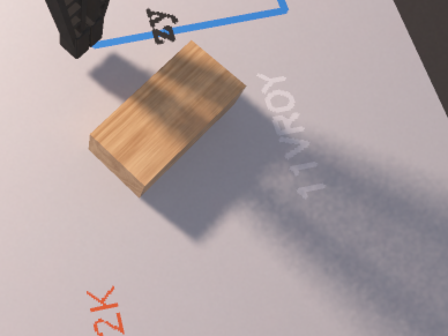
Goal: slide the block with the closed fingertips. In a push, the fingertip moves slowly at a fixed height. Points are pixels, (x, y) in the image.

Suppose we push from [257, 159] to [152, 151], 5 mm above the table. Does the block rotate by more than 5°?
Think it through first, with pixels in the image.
In the image, it goes mostly left.
The center of mass is at [165, 118]. Projected to the push's height, it's at [164, 122].
The push's line passes below the center of mass.
Pushing left, below the center of mass, turns it clockwise.
Answer: Yes
